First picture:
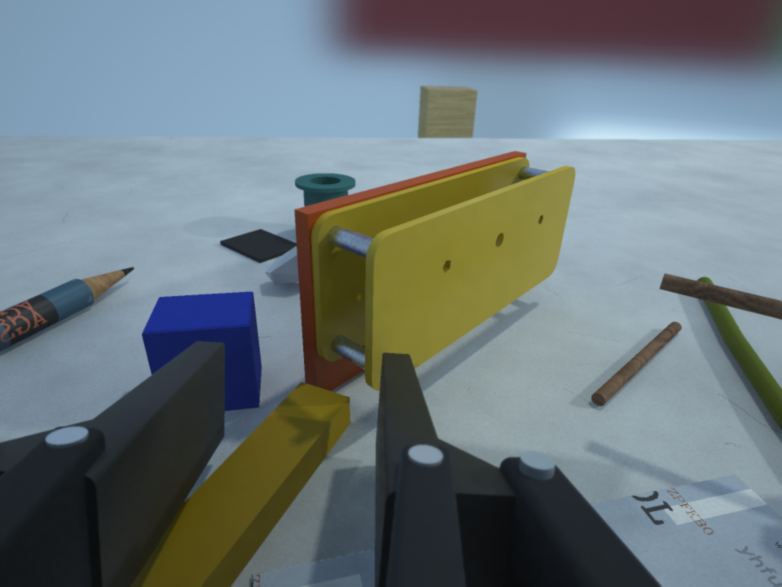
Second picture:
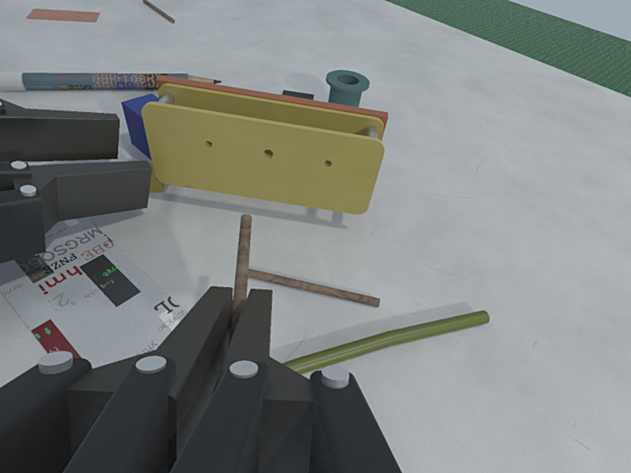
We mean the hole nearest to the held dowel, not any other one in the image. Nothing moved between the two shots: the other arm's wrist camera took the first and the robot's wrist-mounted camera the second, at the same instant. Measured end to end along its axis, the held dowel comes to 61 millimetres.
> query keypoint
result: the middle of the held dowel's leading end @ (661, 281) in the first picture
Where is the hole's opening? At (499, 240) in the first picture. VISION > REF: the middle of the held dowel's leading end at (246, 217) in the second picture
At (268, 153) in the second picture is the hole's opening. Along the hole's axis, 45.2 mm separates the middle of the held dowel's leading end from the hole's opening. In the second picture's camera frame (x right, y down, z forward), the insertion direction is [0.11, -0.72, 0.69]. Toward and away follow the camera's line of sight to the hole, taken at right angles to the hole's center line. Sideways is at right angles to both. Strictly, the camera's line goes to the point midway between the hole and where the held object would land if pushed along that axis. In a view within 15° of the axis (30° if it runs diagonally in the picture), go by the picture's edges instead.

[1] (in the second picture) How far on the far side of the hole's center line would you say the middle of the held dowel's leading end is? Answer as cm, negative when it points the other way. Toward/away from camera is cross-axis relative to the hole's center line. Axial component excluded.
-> -0.2
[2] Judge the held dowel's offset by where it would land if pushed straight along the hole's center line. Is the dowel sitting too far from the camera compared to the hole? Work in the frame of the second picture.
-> No
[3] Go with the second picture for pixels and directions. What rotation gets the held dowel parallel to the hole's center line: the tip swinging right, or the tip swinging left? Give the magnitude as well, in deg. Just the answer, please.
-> Right, 9 deg
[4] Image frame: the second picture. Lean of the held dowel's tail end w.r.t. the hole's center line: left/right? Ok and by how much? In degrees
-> Right, 9 deg
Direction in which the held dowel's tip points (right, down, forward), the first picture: [-0.85, -0.28, 0.45]
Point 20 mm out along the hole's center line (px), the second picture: (259, 180)
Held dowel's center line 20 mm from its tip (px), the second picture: (243, 259)
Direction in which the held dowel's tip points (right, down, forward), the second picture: [-0.06, -0.74, 0.67]
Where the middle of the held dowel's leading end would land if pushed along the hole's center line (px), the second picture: (269, 150)
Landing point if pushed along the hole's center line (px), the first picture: (501, 233)
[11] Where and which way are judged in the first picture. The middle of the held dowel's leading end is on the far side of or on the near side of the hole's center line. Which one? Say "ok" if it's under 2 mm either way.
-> ok
